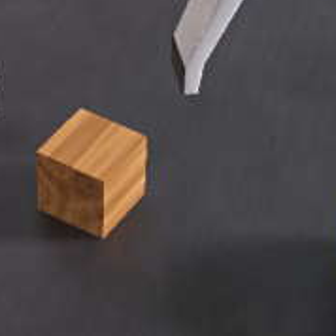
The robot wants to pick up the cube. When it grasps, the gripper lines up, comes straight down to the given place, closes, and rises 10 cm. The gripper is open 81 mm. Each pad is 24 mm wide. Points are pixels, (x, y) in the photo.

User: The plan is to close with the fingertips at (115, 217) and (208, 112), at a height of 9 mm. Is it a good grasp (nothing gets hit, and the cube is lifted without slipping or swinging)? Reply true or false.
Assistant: false
